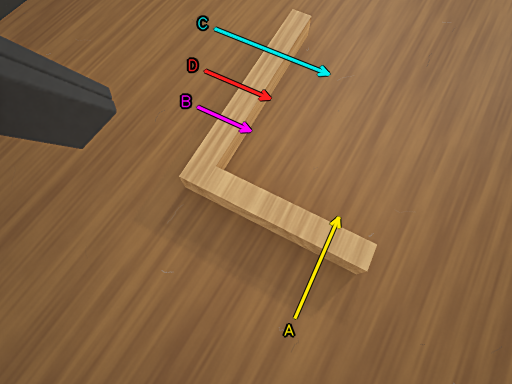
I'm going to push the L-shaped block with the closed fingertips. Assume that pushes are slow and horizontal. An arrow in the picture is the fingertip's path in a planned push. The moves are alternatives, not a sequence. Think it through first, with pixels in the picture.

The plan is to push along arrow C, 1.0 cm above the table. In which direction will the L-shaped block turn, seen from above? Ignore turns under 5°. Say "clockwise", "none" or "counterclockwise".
Center of mass: [264, 138]
Path: [215, 29] to [327, 73]
Looking along the push, its line passes 7.3 cm left of the center of mass.
Pushing on the left turns it clockwise.
Answer: clockwise

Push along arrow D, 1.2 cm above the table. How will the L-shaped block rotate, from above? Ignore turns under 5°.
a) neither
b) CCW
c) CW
Center of mass: [264, 138]
Path: [205, 71] to [269, 98]
Looking along the push, its line passes 3.0 cm left of the center of mass.
Pushing on the left turns it clockwise.
Answer: c
